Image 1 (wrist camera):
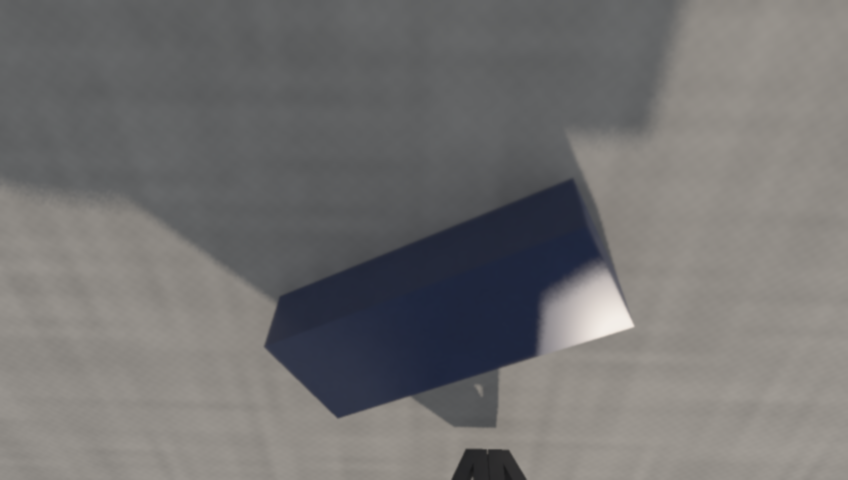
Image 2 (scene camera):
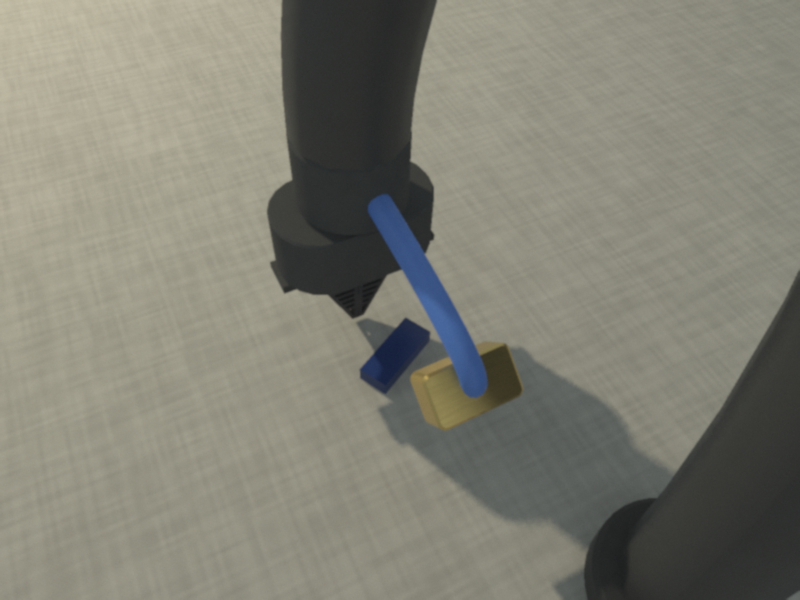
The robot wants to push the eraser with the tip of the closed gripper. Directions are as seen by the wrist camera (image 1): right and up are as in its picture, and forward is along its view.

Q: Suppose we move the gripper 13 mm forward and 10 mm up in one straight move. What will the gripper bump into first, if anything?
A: The table
